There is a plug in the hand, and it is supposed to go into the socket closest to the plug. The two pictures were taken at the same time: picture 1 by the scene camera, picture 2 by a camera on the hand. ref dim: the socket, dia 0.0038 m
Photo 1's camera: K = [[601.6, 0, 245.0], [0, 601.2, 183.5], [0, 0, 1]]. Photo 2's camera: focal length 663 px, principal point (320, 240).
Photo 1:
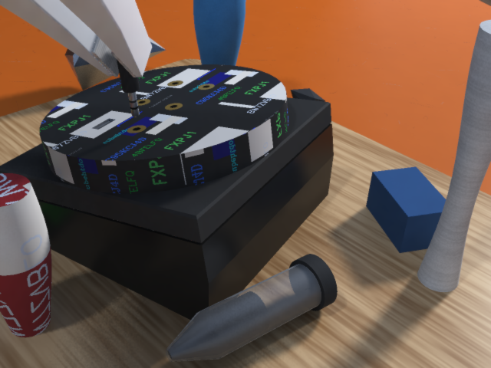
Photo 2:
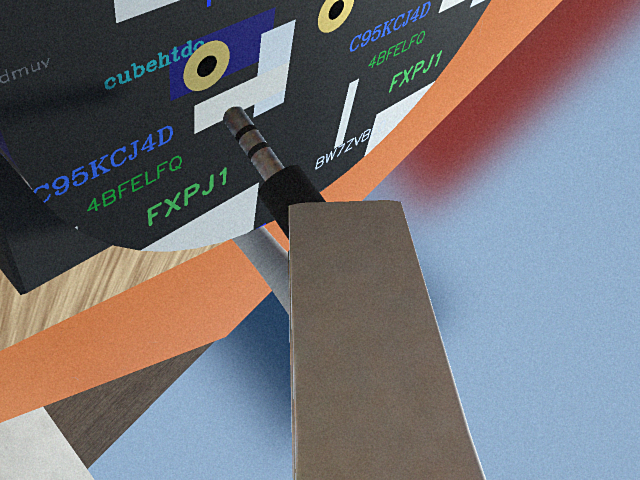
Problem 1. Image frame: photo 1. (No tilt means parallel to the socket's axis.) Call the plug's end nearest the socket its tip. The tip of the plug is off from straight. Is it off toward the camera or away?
away
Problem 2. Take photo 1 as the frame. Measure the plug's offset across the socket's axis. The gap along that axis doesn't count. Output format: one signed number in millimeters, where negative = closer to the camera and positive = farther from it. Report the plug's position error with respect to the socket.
-3.0
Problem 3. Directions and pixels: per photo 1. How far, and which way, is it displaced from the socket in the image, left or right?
1.0 mm right
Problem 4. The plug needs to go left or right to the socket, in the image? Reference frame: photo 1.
Left
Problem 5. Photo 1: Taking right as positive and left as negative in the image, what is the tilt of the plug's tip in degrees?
-2°
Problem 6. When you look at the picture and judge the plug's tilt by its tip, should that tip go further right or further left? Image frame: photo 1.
The tip should go further right.
